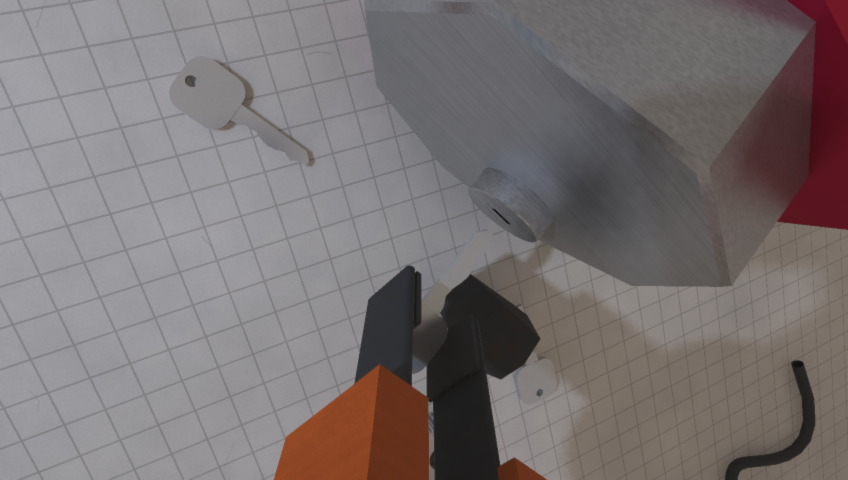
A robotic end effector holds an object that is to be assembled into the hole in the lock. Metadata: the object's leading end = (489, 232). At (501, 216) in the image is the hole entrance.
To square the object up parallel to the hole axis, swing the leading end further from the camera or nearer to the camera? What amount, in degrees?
0°

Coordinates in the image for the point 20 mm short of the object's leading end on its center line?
(451, 280)

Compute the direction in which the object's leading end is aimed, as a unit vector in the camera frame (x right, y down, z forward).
[0.62, -0.78, 0.10]

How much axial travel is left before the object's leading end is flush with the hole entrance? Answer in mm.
7 mm

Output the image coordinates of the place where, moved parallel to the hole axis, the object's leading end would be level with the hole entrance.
(501, 216)

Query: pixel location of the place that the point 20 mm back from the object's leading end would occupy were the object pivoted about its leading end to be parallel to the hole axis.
(451, 280)

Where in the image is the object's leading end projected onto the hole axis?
(489, 232)
